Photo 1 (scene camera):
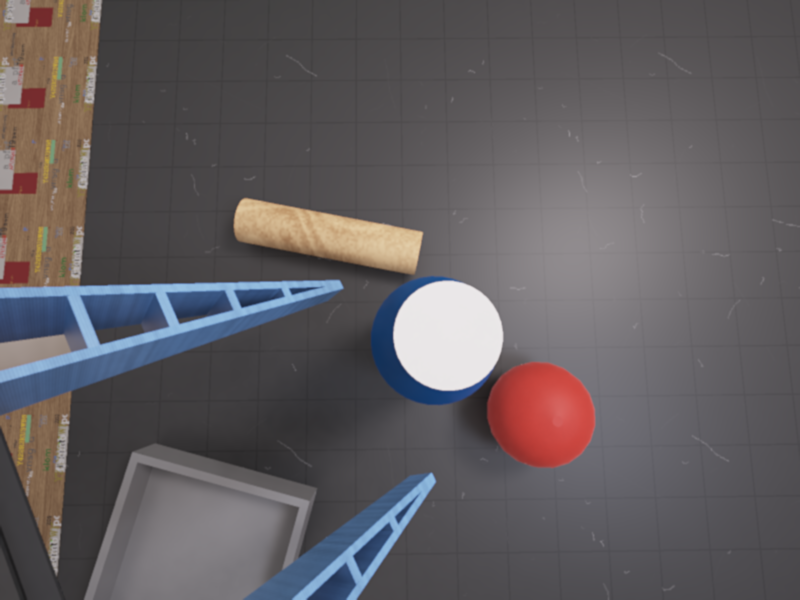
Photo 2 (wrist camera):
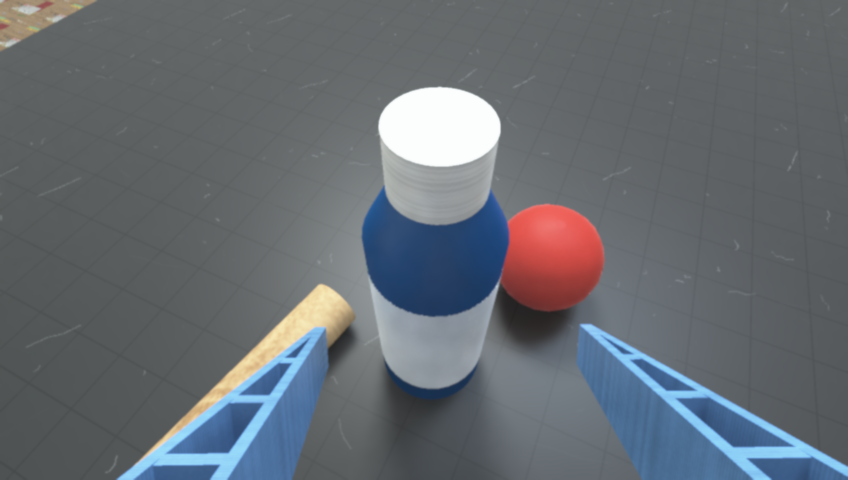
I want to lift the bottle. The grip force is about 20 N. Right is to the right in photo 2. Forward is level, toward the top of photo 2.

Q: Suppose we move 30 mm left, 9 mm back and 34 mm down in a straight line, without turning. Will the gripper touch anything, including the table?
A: No
